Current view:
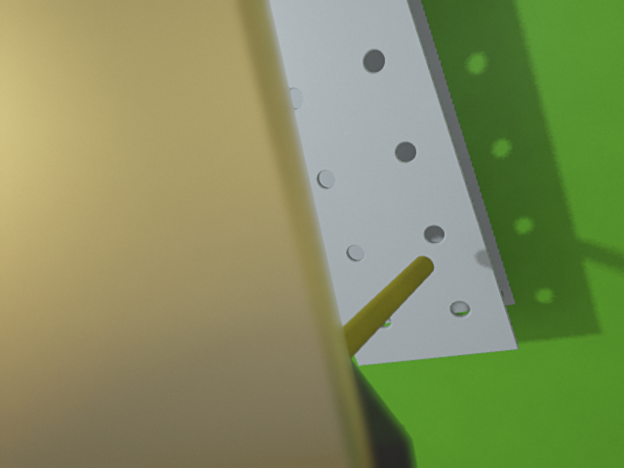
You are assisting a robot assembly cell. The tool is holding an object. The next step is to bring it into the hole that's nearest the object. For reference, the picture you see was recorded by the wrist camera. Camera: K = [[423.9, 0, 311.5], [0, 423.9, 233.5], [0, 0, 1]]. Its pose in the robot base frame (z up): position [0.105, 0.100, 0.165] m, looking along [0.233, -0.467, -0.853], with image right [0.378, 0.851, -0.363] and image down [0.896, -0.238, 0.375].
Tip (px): (424, 265)
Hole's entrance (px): (434, 234)
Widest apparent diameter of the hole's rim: 20 px
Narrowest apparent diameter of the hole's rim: 18 px
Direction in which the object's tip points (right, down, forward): [0.59, -0.34, 0.73]
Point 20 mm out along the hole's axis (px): (426, 261)
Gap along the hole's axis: 18.1 mm
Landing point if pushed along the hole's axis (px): (431, 241)
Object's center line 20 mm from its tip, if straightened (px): (413, 300)

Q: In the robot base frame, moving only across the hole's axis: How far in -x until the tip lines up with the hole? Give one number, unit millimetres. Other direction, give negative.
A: 2.0

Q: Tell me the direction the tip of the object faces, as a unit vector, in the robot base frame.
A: [0.09, 0.24, -0.97]

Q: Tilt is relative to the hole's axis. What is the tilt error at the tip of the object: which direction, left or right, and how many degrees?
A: Right, 14.5°

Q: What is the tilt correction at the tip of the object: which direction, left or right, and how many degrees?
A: Left, 14.5°

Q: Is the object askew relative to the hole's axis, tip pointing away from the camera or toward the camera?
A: Toward

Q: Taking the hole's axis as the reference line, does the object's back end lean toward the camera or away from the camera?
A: Away

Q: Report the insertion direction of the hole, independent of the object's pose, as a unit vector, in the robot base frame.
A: [0.00, 0.00, -1.00]

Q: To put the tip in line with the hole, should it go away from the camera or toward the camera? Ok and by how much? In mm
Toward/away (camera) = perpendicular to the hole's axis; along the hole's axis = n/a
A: Toward, 2.5 mm

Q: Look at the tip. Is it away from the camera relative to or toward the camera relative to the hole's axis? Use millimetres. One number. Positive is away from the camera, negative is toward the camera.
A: 2.5

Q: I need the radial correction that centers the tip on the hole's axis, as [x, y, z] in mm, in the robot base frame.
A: [-2.0, 1.6, 0.0]

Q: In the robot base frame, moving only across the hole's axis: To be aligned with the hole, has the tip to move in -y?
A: No
